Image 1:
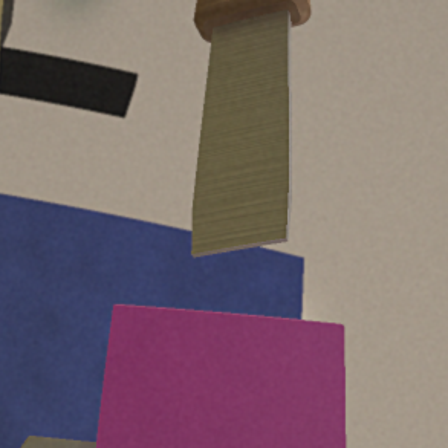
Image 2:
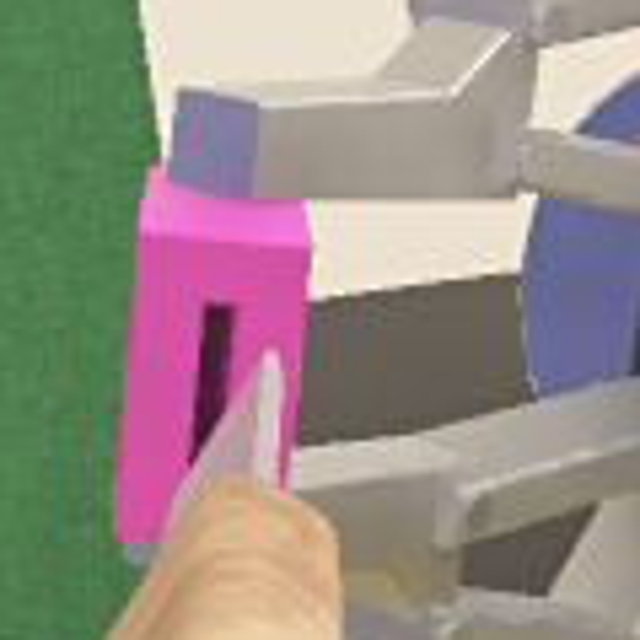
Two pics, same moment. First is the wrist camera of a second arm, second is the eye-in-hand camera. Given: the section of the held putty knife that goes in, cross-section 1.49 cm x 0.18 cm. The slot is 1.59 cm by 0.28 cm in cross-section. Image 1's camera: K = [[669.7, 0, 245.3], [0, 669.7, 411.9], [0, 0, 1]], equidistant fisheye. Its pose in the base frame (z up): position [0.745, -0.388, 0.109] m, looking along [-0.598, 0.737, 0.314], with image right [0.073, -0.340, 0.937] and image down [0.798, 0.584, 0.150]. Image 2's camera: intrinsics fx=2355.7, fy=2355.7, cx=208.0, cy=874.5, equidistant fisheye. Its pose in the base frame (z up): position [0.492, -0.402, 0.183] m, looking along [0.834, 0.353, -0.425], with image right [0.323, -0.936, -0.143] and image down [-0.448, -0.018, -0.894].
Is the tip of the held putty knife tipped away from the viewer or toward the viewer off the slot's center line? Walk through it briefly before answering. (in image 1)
Tip at (238, 247)
50 mm back along its center line: (250, 34)
If it were straight, that would be at (251, 26)
The difference has a component of 8.3 px away from the viewer
At about 4.07 px/mm, that's 8.3 / 4.07 = 2.0 mm
Its tail end leans asin(2.0 / 50) = 2° that way, so its tip points toward the viewer
Answer: toward
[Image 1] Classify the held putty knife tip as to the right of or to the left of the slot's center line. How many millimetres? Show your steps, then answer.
Tip at (238, 247), slot at (224, 338)
Gap along the axis ≈ 13.6 mm
Pushed straight in, it lands at (234, 334)
Its miss has a component of 9.2 px to the right
Scale that way ≈ 7.6 px/mm
Offset = 9.2 / 7.6 = 1.2 mm
Answer: right, 1.2 mm
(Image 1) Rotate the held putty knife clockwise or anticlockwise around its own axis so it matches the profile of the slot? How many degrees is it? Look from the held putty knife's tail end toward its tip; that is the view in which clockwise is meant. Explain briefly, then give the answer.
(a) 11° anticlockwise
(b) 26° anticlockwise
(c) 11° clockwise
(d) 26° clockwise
Across its tip, its midline runs from (192, 255) to (287, 239)
Matched to the slot, that would run from (188, 243) to (288, 252)
So it's rolled about 26° clockwise
Answer: b
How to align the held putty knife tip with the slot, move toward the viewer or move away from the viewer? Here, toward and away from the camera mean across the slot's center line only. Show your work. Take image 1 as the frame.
Image 1: tip at (238, 247), slot at (224, 338)
Image 2: tip at (228, 420), slot at (211, 393)
Let g be the gap along the axis, d the offset away from image 1's camera, and s the offset to the right in image 1
s ≈ 1.2 mm
In image 1 it looks 12.8 mm out along the axis: 0.9 g - 0.43 d = 12.8
In image 2 it looks 1.4 mm across the axis (right is positive): -0.99 d + 0.16 s = 1.4
Solving: g = 13.6 mm, d = -1.2 mm
Answer: away
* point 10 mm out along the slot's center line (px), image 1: (228, 273)
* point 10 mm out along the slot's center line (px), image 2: (210, 421)
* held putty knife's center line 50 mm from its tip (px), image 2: (200, 611)
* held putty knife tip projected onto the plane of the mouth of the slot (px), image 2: (227, 382)
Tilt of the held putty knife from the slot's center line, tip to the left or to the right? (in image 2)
right
